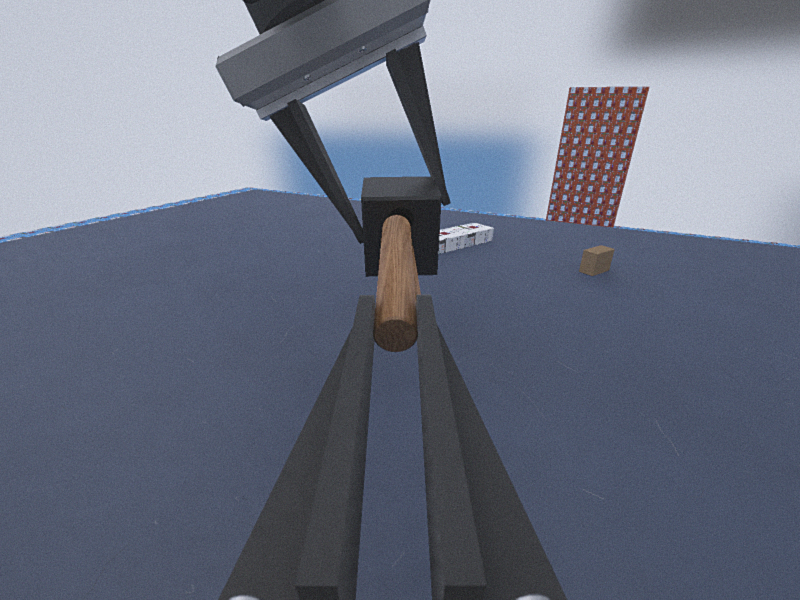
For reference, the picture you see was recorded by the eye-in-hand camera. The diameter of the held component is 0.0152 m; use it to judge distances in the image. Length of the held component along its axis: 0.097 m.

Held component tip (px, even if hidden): [396, 228]
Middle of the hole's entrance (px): [401, 219]
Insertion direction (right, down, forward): [-0.04, -0.53, 0.85]
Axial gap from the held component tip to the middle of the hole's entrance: 20.3 mm
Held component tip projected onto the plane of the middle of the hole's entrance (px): [395, 215]
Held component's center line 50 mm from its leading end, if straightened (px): [400, 270]
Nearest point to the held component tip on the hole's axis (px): [402, 233]
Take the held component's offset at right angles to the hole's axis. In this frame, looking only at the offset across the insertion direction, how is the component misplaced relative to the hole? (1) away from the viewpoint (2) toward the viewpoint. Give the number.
2
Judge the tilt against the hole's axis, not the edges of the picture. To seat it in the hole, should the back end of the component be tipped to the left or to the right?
right
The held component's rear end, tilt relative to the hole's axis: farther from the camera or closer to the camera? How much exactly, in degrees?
Closer, 1°
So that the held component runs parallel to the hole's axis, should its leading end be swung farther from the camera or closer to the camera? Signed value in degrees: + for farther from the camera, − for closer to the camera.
-1
